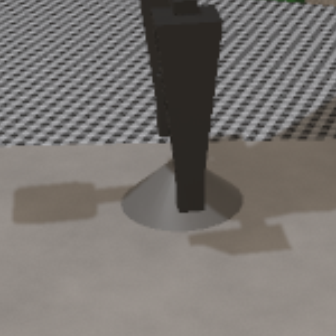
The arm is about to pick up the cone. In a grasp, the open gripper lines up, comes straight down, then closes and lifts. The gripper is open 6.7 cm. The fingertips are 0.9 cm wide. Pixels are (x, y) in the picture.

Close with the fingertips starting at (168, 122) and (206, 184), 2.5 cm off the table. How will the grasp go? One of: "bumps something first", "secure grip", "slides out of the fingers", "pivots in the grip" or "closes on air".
closes on air
